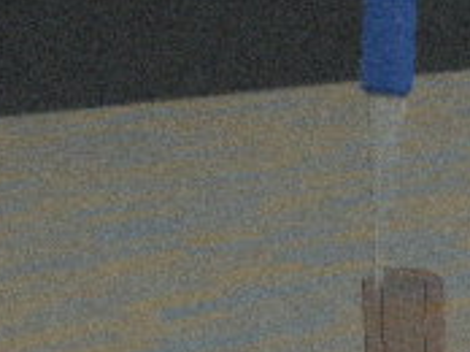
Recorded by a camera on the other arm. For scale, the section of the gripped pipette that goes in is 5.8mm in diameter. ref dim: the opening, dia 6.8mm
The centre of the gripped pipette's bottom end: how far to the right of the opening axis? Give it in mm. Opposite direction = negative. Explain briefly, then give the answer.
Leading end at (378, 288), opening at (403, 283)
Gap along the axis ≈ 0.4 mm
Pushed straight in, it lands at (378, 290)
Its miss has a component of 24.9 px left
Scale that way ≈ 6.66 px/mm
Offset = 24.9 / 6.66 = 3.7 mm
Final answer: -3.7

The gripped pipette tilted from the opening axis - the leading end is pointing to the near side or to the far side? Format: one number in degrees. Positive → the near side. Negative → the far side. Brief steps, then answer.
If it were straight, the gripped pipette would be seen about 66° from end-on
It's seen about 86° from end-on
Its upper end leans 86 - 66 = 20° to the far side, so its leading end points to the near side
Final answer: 20

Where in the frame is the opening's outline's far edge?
(402, 274)
